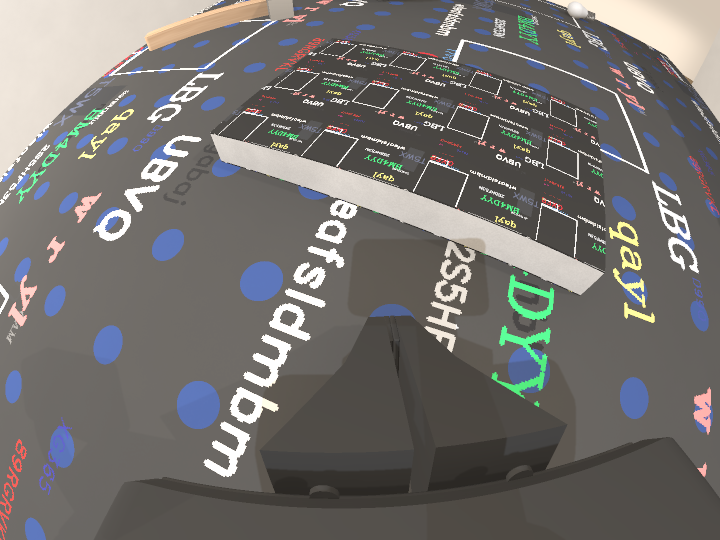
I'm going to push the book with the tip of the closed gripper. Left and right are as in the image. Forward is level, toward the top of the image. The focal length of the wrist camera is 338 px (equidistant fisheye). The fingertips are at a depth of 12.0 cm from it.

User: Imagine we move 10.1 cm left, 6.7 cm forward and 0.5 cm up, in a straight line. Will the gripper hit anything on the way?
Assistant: No

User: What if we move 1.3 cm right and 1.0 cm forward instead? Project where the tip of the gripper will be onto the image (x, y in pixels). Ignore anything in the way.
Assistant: (423, 308)
